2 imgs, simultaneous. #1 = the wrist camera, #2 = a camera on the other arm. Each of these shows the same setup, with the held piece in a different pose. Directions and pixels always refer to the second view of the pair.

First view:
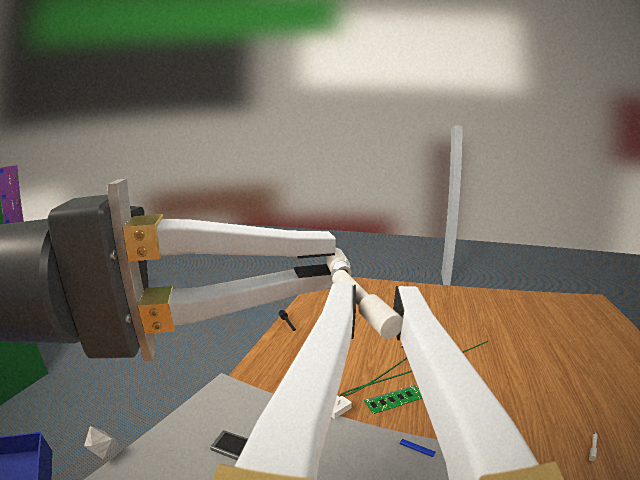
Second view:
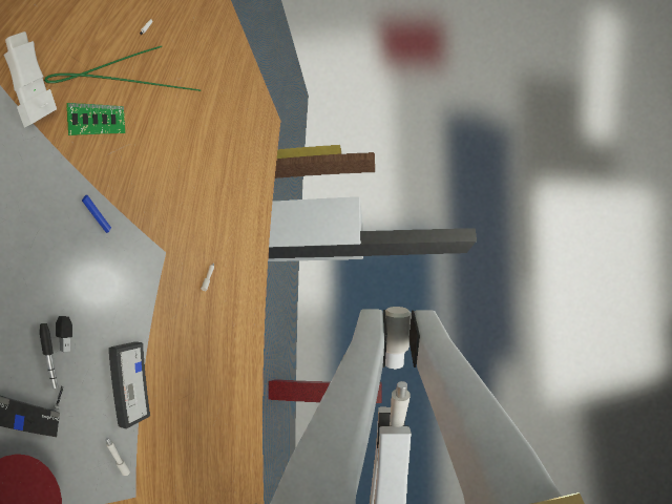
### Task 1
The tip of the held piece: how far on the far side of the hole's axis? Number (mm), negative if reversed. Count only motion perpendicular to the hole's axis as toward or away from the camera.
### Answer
-5.5

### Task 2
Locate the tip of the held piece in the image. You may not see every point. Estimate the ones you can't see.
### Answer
[402, 384]

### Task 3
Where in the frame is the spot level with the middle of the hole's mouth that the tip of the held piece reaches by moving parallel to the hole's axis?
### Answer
[403, 371]

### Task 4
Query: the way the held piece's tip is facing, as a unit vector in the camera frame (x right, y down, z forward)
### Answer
[-0.01, -0.93, -0.36]

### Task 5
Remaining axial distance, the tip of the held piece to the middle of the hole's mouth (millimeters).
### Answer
6.4 mm

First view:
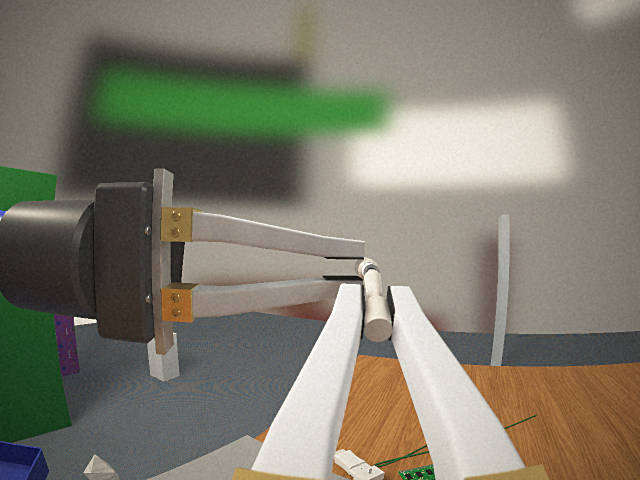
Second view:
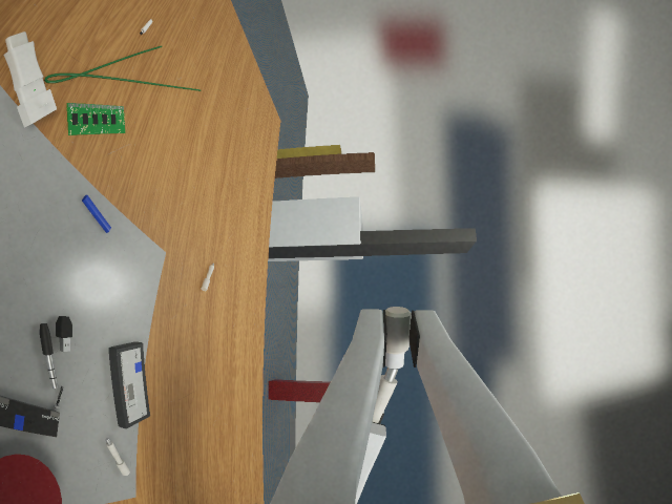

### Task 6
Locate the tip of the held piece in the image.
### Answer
[393, 367]

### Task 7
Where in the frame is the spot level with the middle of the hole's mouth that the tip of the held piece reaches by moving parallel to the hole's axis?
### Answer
[393, 364]

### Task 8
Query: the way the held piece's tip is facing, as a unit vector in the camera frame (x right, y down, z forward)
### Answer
[0.30, -0.95, -0.08]

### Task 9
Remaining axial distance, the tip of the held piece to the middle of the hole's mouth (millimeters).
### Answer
1.5 mm

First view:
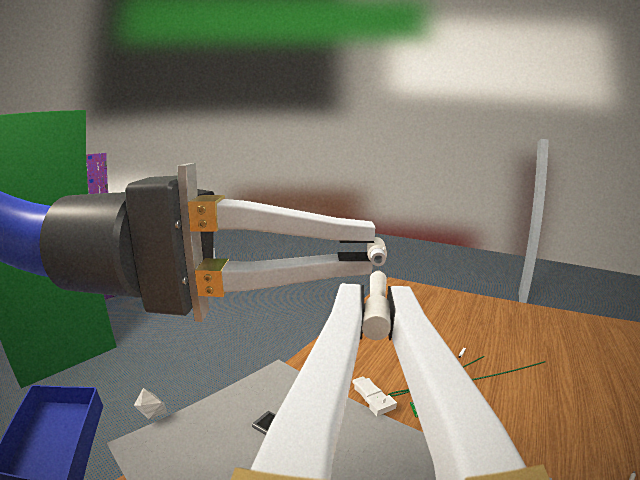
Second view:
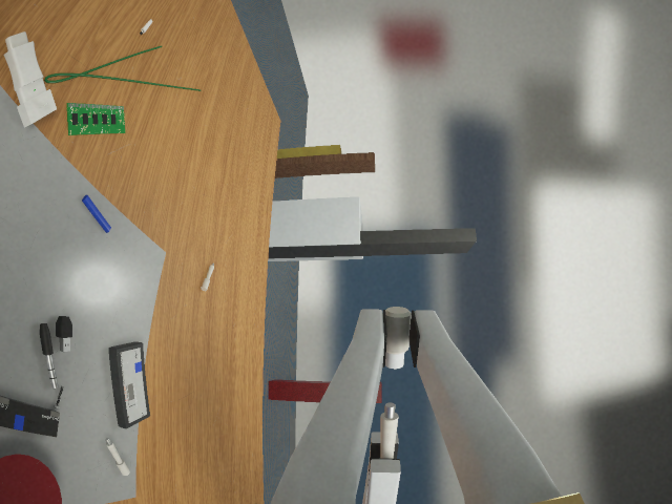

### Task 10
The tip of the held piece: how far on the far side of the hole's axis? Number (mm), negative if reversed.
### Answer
-1.4

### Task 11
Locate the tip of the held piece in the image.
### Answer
[390, 404]

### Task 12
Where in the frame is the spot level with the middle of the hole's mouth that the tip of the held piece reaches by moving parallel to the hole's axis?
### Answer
[393, 365]

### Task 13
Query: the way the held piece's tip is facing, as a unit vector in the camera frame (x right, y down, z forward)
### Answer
[-0.01, -1.00, -0.08]

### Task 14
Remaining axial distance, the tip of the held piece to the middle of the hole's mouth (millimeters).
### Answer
19.7 mm

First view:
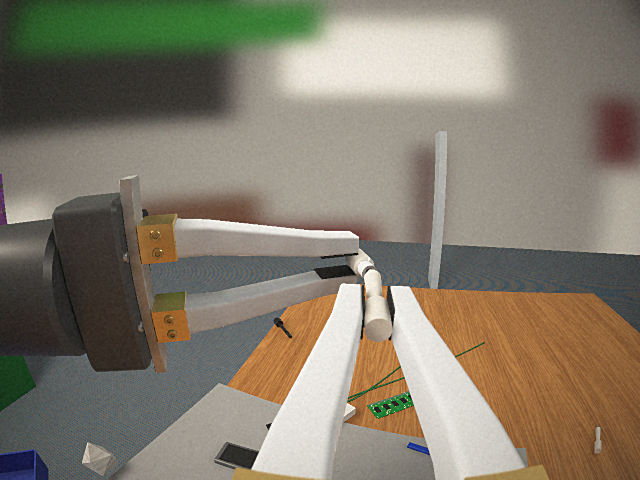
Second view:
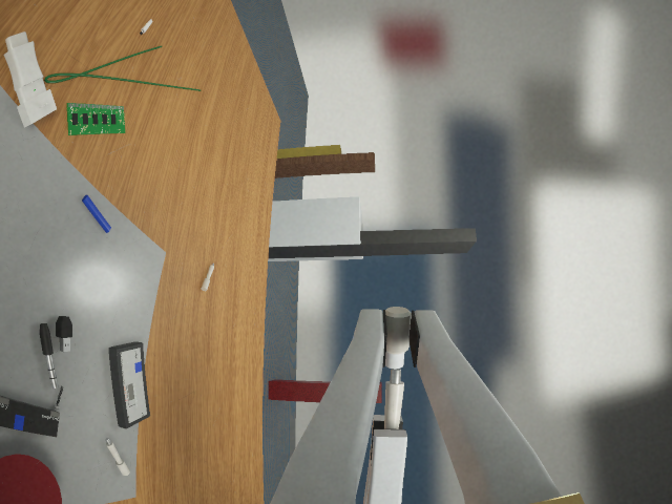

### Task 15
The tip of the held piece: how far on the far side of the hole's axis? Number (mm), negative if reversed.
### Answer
0.2

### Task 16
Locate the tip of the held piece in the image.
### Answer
[396, 369]

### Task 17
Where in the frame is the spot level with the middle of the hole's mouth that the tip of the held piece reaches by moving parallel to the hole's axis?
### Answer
[396, 364]

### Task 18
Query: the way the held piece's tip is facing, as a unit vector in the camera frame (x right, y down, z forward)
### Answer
[0.05, -0.99, 0.16]

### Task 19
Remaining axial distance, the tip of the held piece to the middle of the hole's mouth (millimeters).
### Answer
2.5 mm

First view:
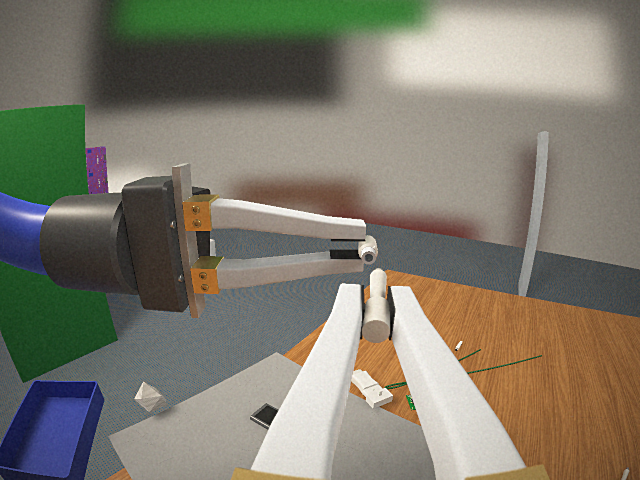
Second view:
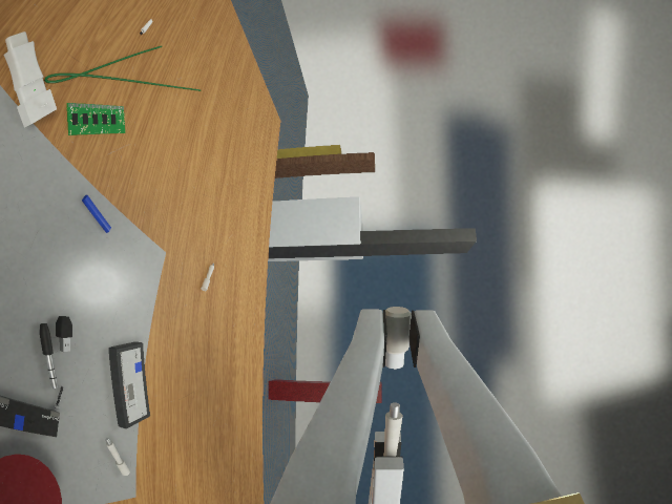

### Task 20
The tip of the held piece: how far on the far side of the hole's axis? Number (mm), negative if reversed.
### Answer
3.8

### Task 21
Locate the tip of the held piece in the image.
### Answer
[395, 404]

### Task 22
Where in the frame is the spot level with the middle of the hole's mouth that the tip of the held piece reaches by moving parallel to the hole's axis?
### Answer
[399, 360]

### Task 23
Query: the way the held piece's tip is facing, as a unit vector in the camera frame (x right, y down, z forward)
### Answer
[0.01, -1.00, -0.08]

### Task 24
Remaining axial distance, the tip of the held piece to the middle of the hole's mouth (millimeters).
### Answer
23.1 mm
